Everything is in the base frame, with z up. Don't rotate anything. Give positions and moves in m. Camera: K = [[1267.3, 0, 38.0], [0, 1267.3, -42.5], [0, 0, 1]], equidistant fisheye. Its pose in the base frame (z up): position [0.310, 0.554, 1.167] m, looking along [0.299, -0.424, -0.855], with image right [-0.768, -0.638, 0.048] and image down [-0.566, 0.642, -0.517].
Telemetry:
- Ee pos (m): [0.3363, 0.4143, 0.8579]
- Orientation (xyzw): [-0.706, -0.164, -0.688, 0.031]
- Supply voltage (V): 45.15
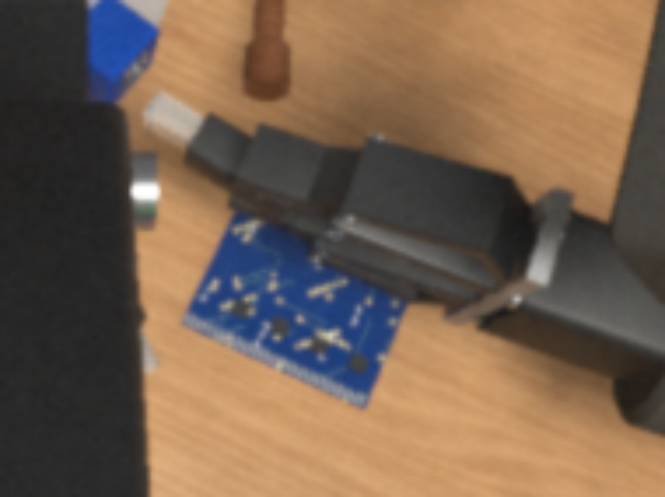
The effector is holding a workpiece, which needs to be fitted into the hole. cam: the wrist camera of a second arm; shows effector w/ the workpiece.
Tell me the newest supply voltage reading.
45.15 V
